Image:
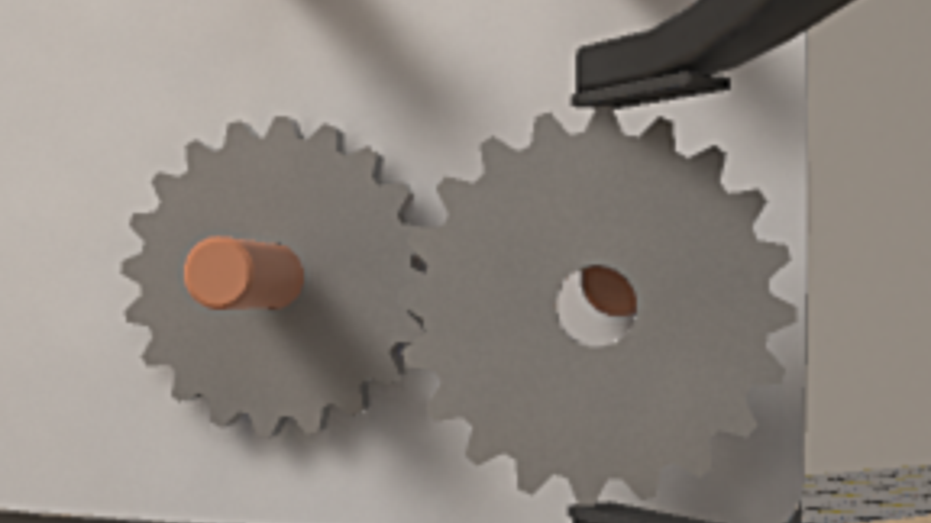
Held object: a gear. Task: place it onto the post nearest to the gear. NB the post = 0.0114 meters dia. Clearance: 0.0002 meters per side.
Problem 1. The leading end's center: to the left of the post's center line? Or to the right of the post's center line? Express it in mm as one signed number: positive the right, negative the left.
-3.1
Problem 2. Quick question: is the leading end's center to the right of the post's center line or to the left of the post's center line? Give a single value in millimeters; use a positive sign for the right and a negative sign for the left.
-3.1
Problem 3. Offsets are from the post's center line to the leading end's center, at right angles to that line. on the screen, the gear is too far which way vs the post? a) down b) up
a
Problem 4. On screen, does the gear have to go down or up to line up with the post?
Up
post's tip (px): [618, 278]
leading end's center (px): [597, 305]
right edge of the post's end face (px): [651, 278]
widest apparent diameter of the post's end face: 66 px
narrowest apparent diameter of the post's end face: 65 px
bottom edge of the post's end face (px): [618, 311]
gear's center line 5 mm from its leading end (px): [596, 306]
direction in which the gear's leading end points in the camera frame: [0.13, 0.04, 0.99]
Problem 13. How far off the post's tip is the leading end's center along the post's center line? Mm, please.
Can't tell exactly from nearly end-on: probably 0 to 10 mm. A side view would help.
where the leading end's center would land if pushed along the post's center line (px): [597, 305]
